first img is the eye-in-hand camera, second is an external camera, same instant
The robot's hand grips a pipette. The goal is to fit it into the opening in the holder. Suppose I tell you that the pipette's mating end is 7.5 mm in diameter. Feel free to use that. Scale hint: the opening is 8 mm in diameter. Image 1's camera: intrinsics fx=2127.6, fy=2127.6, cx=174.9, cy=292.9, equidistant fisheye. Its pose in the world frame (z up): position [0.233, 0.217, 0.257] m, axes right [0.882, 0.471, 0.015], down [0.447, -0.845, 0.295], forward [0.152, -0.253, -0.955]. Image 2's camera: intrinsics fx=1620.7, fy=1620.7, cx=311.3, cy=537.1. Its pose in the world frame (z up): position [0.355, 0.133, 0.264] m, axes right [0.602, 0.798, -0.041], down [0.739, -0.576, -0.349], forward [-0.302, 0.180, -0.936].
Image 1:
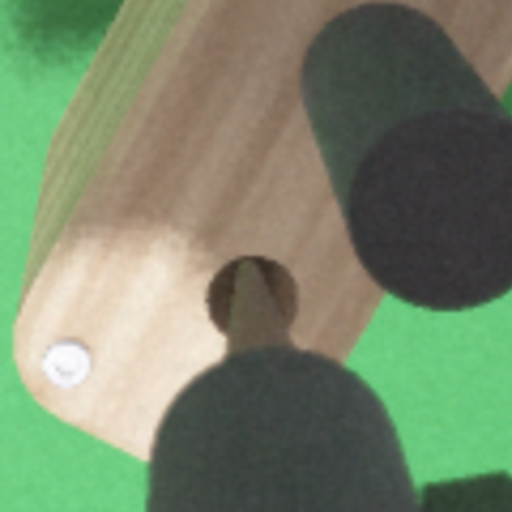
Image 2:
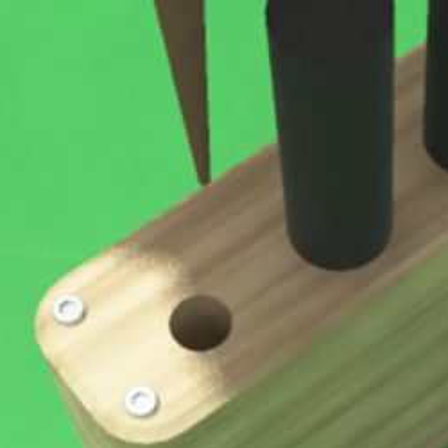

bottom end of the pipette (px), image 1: (248, 270)
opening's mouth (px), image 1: (252, 300)
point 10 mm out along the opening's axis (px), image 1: (259, 337)
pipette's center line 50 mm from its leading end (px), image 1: (275, 472)
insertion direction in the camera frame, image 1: [-0.02, -0.30, 0.96]
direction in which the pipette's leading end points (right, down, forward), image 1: [0.00, -0.22, 0.97]
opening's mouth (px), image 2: (200, 323)
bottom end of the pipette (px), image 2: (204, 180)
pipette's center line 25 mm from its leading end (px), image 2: (183, 27)
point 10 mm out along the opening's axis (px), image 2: (191, 283)
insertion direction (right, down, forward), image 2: [0.04, 0.35, 0.94]
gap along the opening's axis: 19.2 mm
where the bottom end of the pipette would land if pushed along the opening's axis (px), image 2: (220, 264)
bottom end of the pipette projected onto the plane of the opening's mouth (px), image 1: (237, 204)
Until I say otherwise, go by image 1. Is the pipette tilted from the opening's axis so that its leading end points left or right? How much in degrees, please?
0 degrees
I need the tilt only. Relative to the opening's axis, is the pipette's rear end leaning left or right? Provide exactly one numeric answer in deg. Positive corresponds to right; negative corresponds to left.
0
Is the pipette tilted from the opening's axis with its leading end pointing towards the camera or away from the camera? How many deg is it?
away, 4 degrees
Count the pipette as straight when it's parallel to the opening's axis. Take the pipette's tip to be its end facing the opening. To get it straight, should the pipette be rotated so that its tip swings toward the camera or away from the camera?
Toward the camera
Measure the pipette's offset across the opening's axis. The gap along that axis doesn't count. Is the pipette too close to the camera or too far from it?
Too close
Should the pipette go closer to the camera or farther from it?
Farther
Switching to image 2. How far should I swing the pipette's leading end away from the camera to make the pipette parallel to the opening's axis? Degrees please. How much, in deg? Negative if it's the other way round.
4
